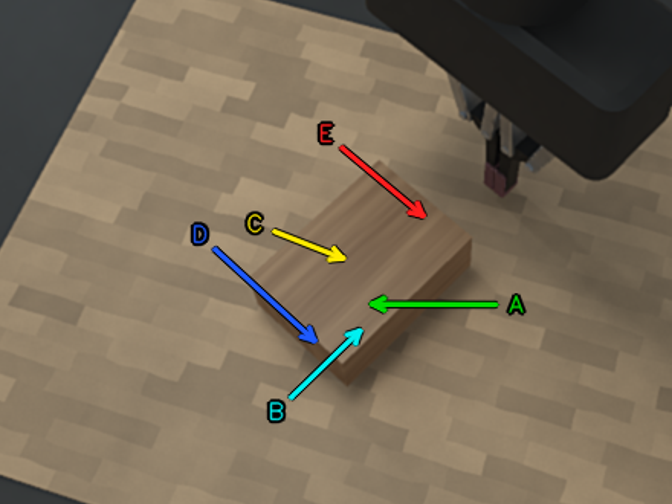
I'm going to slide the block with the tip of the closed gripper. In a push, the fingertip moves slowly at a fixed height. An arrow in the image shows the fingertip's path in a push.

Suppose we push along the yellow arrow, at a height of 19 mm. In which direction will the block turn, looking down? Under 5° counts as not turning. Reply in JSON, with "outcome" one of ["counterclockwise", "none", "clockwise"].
{"outcome": "none"}
